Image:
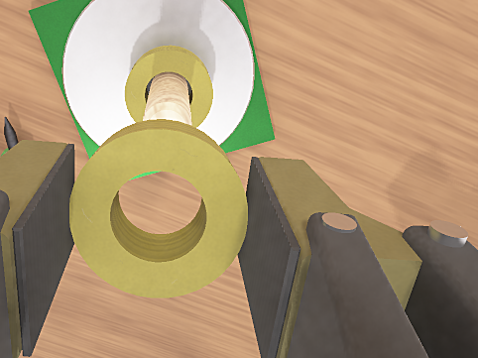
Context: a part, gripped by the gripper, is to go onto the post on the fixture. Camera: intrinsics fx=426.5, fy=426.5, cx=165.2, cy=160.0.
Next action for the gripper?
Swing the part's back end 10° further from the camera, pivoting on its leading end. Move the part 3.3 mm nearer to the camera. Then slide it straight on.
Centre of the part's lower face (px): (160, 195)
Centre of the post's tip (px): (166, 128)
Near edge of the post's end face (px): (168, 109)
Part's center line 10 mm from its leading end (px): (158, 210)
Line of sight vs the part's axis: 18°
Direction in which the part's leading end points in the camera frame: [0.01, -0.23, 0.97]
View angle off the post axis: 19°
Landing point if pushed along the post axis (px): (164, 137)
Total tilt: 10°
